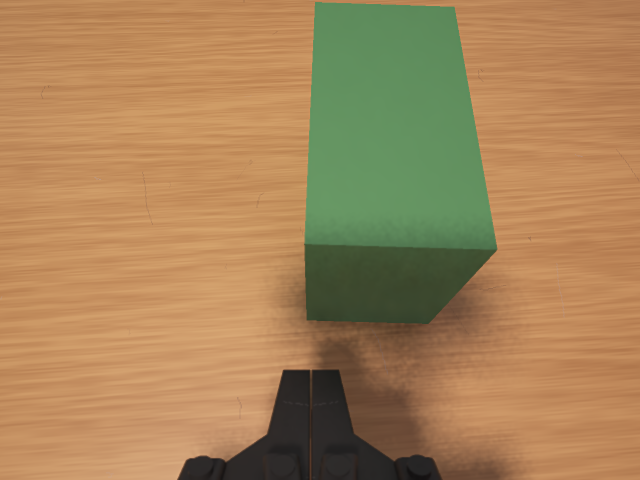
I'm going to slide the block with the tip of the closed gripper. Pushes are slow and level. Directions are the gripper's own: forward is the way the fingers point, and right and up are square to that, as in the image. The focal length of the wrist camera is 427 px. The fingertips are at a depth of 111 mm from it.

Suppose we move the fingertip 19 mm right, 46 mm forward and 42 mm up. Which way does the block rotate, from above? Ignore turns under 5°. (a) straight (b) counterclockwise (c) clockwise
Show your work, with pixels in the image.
The push goes from (311, 384) to (370, 184).
In the image, it goes mostly up.
The center of mass is at (375, 174). Projected to the push's height, it's at (383, 138).
The push's line passes through the center of mass.
Pushing up, through the center of mass, slides it with almost no turn.
Answer: a

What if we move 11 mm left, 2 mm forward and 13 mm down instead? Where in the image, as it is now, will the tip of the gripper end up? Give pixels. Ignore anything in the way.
(269, 417)

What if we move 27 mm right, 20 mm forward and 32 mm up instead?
(409, 243)

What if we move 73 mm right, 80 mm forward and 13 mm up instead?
(482, 231)

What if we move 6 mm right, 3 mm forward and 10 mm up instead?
(333, 346)
